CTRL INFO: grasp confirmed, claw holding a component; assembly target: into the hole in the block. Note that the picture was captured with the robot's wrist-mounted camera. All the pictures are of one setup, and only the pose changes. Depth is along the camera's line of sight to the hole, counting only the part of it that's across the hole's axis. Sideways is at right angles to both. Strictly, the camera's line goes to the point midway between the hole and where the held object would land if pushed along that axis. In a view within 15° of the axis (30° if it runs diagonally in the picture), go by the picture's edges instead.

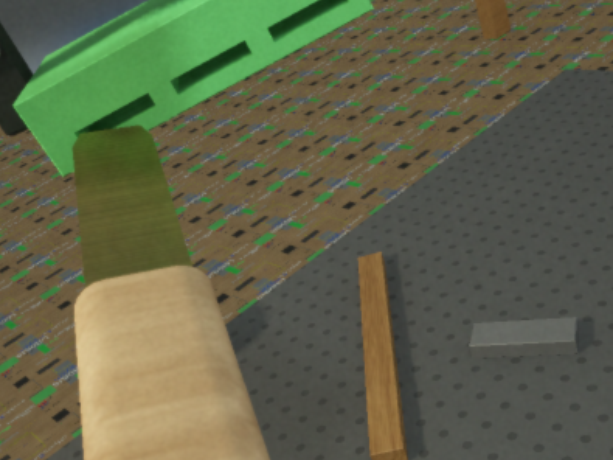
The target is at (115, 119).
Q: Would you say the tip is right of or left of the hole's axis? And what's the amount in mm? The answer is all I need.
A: 0 mm
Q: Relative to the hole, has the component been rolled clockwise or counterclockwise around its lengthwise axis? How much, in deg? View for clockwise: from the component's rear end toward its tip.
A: Clockwise, 23°
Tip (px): (110, 130)
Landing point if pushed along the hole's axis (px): (111, 127)

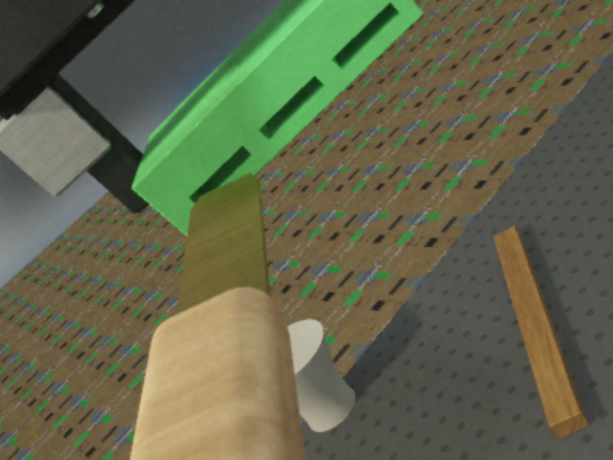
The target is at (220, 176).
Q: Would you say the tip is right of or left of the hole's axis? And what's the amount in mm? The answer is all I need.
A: Right, 1 mm
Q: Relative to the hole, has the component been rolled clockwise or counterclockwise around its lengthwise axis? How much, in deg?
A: Clockwise, 19°
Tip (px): (225, 185)
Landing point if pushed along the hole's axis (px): (226, 172)

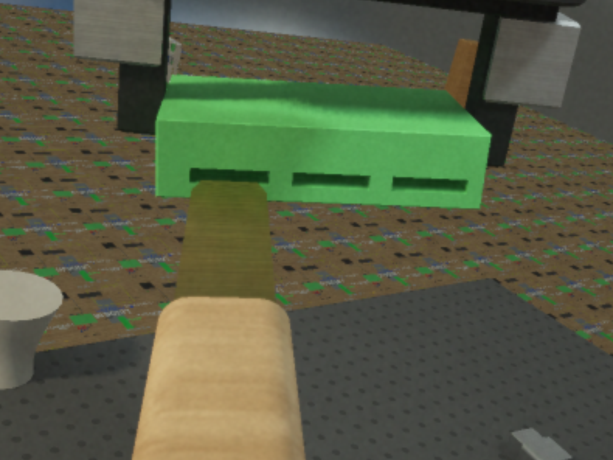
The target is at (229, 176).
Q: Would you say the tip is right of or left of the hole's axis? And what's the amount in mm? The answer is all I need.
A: 0 mm
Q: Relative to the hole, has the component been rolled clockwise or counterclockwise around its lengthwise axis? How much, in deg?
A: 0°
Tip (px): (229, 182)
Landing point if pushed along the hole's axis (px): (229, 176)

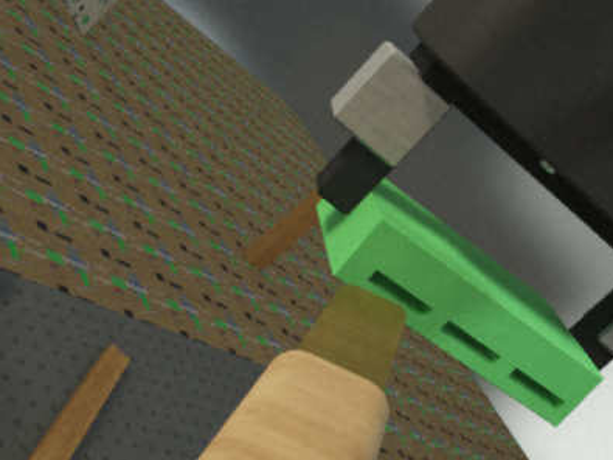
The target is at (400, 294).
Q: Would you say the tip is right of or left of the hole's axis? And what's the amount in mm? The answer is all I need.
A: Left, 6 mm
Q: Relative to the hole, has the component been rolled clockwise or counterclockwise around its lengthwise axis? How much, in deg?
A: Counterclockwise, 17°
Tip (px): (376, 295)
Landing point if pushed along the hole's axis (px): (371, 279)

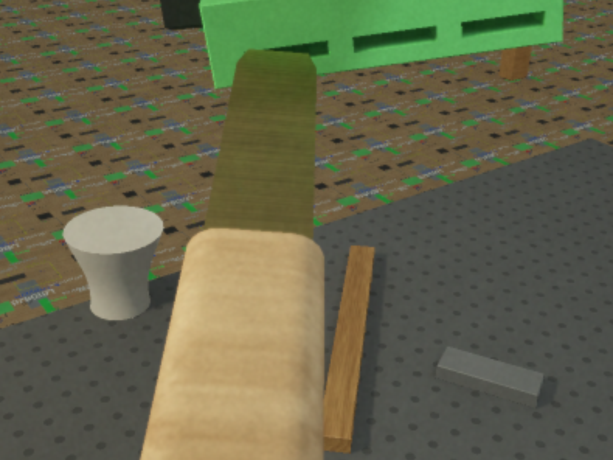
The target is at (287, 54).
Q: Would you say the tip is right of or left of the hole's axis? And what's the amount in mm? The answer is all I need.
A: Left, 2 mm
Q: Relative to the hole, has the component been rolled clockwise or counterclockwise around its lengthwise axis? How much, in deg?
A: Clockwise, 12°
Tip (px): (278, 52)
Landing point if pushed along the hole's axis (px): (278, 45)

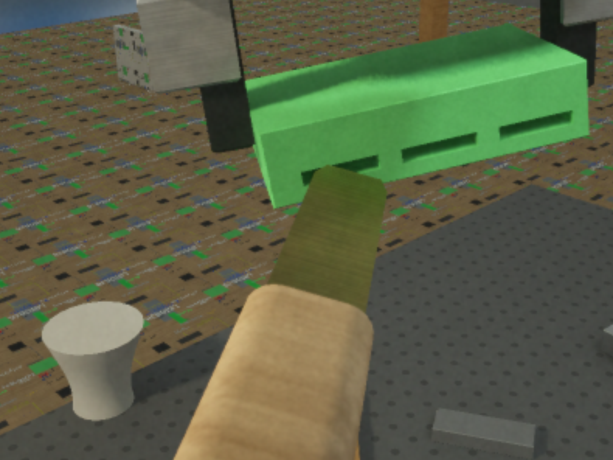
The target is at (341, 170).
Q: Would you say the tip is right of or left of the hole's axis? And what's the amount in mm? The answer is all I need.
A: Right, 2 mm
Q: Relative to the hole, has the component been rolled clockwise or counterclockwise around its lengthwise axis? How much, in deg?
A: Clockwise, 23°
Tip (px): (353, 173)
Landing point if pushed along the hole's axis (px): (350, 168)

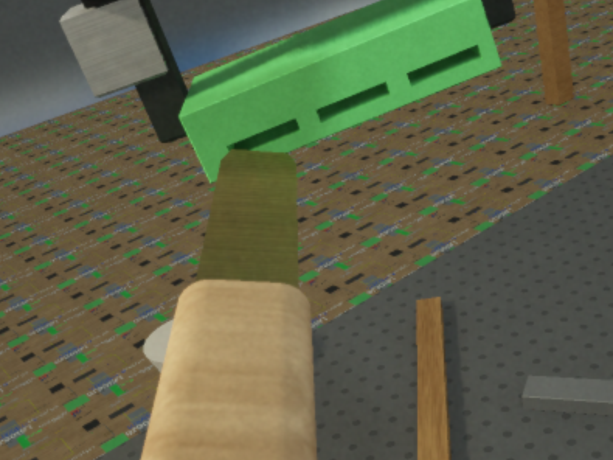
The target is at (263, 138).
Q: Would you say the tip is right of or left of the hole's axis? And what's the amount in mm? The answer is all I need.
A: Left, 1 mm
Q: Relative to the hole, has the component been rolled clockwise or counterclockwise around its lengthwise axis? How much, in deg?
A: Clockwise, 26°
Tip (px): (259, 152)
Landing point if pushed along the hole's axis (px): (260, 130)
